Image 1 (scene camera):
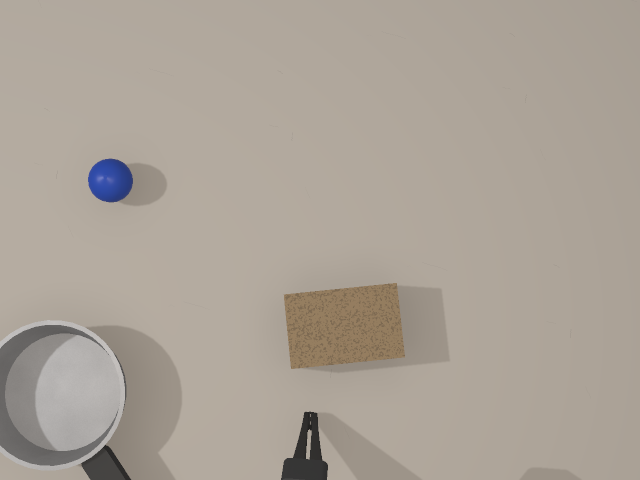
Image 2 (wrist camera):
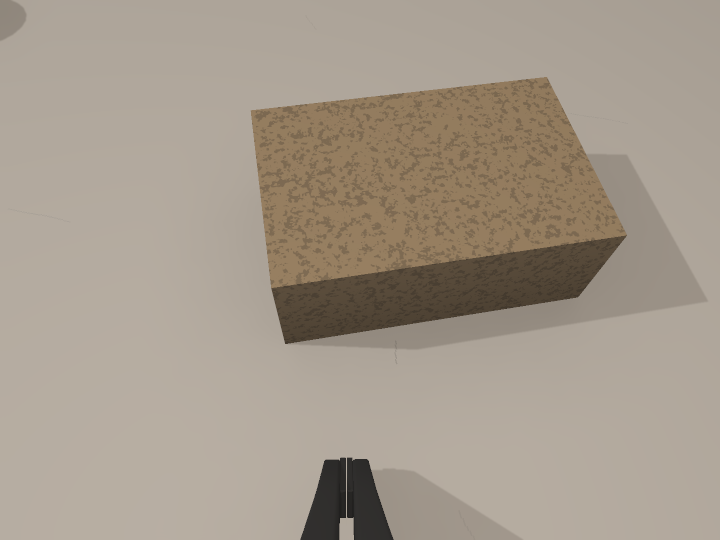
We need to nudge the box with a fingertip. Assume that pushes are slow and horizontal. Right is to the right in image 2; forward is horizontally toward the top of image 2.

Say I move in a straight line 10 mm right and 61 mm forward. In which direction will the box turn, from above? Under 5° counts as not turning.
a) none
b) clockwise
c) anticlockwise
b
